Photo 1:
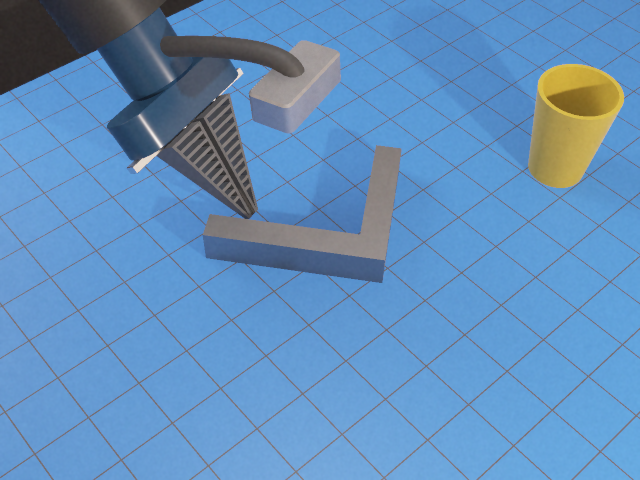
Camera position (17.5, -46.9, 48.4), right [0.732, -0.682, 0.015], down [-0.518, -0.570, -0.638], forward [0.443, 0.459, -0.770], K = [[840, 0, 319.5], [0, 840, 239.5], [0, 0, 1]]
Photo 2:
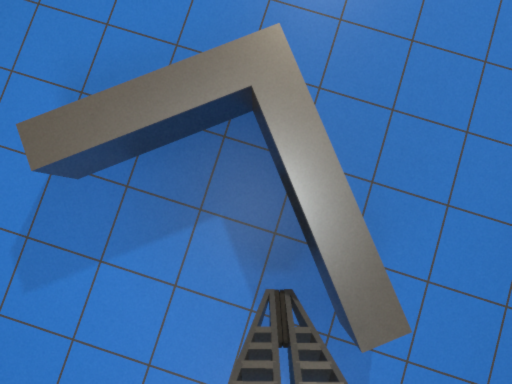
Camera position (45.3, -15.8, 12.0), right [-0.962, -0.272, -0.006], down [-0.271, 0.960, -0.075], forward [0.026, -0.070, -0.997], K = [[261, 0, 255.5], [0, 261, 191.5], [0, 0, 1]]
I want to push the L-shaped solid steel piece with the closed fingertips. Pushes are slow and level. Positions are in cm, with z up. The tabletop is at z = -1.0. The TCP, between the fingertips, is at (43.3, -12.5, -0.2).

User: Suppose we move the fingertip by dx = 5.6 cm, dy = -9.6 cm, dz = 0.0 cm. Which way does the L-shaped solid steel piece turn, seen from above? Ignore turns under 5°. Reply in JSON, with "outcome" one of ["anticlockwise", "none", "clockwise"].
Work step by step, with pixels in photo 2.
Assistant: The push goes from (278, 292) to (219, 64).
In photo 2, it goes mostly up.
The center of mass is at (242, 155).
The push's line passes through the center of mass.
Pushing up, through the center of mass, slides it with almost no turn.
Answer: {"outcome": "none"}
